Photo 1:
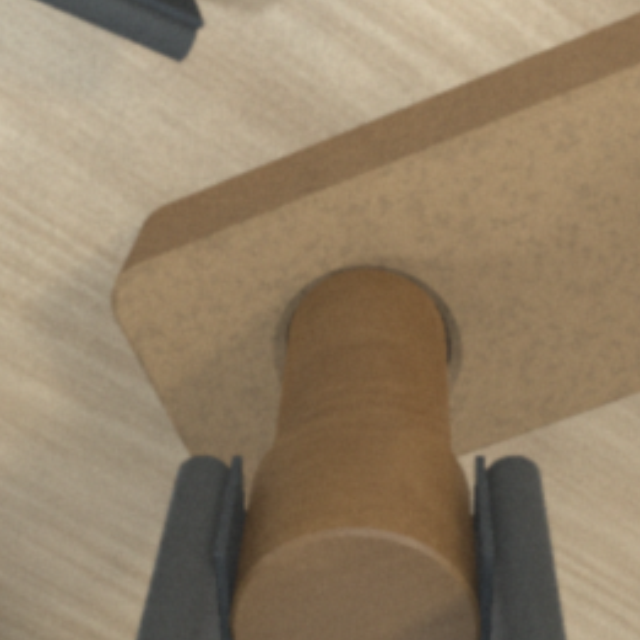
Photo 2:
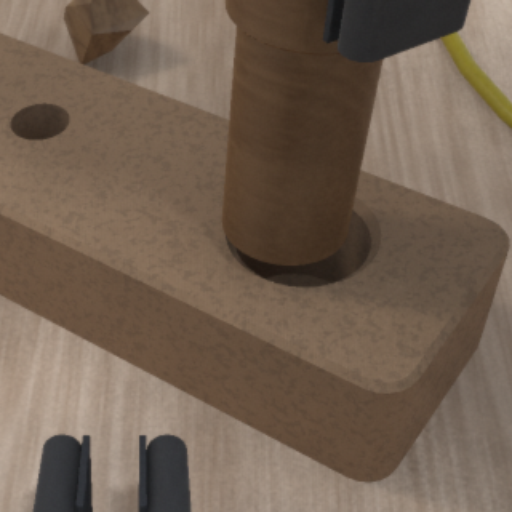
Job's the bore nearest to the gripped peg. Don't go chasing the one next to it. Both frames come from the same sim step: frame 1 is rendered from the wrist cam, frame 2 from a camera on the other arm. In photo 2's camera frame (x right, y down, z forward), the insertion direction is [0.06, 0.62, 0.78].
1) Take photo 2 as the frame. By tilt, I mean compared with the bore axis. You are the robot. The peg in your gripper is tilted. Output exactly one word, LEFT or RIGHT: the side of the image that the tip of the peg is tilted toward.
LEFT
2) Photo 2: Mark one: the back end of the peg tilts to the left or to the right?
right
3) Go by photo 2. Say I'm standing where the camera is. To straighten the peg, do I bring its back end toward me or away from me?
Toward
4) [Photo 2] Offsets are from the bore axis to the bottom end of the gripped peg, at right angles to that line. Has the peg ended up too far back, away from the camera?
No
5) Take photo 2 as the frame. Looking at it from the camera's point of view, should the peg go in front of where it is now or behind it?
behind
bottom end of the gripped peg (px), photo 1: [367, 339]
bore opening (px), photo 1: [367, 353]
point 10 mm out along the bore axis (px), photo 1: [366, 388]
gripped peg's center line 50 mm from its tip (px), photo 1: [356, 594]
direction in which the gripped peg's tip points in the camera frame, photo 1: [0.00, -0.51, 0.86]
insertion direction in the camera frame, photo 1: [0.00, -0.45, 0.89]
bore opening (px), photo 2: [302, 231]
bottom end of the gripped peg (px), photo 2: [284, 222]
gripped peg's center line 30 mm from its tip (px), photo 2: [309, 46]
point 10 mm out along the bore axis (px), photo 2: [307, 182]
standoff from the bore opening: 4 mm
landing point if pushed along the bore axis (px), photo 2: [283, 240]
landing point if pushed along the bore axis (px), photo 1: [368, 327]
